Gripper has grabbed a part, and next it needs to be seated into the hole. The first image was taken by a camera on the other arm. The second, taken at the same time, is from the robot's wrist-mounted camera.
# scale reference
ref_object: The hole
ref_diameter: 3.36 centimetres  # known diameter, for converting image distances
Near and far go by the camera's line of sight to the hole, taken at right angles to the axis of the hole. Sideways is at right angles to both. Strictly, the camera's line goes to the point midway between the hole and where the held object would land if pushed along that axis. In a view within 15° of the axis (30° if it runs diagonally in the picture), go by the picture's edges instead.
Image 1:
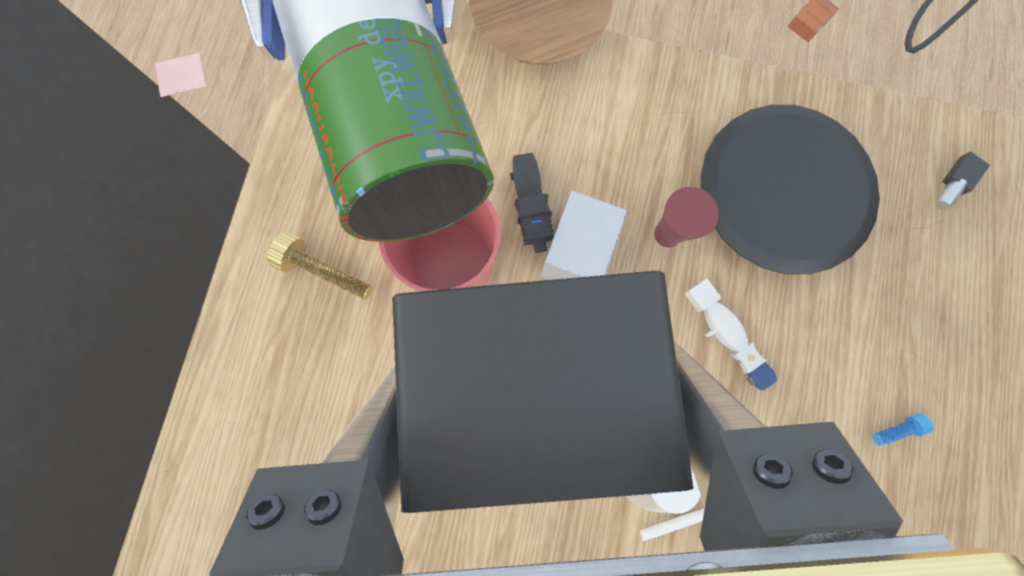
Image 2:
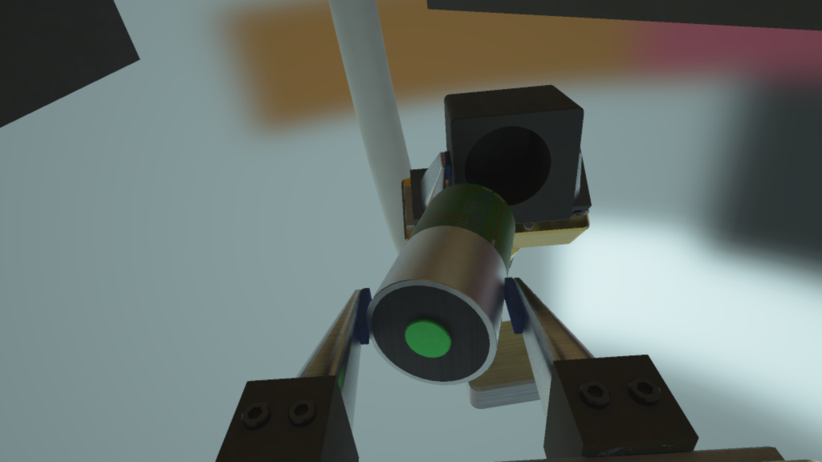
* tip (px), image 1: (420,205)
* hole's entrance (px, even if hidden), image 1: (515,303)
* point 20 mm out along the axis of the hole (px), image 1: (508,217)
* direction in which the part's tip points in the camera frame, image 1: [0.35, 0.91, -0.25]
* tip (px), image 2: (469,225)
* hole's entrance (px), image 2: (507,168)
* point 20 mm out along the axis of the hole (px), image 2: (518,190)
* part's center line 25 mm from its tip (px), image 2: (456,260)
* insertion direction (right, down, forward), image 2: [0.00, -0.51, 0.86]
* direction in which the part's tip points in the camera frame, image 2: [0.27, -0.45, 0.85]
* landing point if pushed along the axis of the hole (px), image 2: (463,199)
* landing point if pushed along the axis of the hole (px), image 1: (425,302)

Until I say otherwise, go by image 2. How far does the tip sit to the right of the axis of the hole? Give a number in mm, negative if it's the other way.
-20

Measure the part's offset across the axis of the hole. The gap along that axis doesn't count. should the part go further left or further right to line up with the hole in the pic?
further right

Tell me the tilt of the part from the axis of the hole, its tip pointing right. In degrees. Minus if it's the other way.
14

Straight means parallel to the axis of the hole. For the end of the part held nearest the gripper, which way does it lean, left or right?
left

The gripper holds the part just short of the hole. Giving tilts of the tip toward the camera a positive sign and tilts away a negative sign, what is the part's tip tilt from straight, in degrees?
-9°

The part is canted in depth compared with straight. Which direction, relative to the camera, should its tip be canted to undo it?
Toward the camera

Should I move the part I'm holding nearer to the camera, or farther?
I should move it nearer.

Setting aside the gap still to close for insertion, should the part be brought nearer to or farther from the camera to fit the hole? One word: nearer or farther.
nearer

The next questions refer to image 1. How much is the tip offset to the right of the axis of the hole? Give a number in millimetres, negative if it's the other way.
-19

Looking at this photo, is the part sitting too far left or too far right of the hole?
It's sitting too far left.
